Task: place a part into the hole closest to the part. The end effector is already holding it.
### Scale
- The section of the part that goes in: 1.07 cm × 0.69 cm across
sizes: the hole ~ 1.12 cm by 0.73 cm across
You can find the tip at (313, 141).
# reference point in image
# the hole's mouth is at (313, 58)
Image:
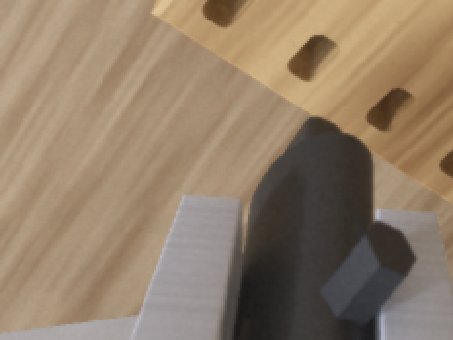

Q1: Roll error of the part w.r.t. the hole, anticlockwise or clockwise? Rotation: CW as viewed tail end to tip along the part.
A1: anticlockwise
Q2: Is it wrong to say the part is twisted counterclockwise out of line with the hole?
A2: No
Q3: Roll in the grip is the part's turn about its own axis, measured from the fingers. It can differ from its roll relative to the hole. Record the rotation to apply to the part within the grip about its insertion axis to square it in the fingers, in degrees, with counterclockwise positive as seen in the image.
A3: +26°
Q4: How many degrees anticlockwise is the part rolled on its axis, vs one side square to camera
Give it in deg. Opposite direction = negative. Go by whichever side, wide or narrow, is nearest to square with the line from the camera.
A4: -26
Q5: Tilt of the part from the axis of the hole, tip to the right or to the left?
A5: right
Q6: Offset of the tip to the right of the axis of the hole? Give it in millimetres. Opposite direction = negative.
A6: 0
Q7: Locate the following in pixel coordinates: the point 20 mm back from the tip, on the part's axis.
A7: (306, 247)
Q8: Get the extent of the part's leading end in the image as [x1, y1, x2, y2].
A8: [286, 116, 340, 165]
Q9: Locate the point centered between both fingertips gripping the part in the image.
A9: (305, 263)
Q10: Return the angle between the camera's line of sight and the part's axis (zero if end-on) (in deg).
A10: 43
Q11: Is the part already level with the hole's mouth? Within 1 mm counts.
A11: no
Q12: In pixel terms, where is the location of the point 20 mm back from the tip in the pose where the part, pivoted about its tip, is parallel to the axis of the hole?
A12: (311, 247)
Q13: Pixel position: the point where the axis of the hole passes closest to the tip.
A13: (312, 141)
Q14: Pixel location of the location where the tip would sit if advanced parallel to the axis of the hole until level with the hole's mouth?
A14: (314, 58)
